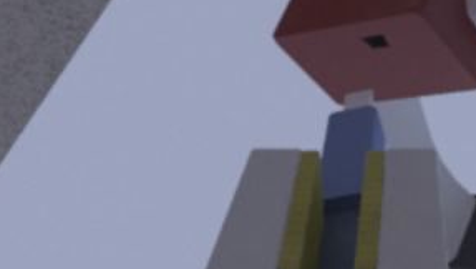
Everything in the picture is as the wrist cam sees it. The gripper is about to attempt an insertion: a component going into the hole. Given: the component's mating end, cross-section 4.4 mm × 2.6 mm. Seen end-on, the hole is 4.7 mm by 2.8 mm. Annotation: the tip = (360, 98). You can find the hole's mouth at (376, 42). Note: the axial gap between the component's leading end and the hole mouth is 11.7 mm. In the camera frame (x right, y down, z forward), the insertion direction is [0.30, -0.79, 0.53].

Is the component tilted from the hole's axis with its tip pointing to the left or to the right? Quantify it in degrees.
left, 7 degrees
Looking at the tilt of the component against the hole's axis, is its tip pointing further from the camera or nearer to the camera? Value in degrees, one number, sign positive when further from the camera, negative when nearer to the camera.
33
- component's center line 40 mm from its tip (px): (343, 243)
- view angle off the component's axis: 28 degrees
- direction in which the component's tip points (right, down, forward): [0.00, -0.46, 0.89]
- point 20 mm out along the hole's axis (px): (335, 138)
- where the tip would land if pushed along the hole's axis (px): (384, 43)
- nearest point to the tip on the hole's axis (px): (352, 97)
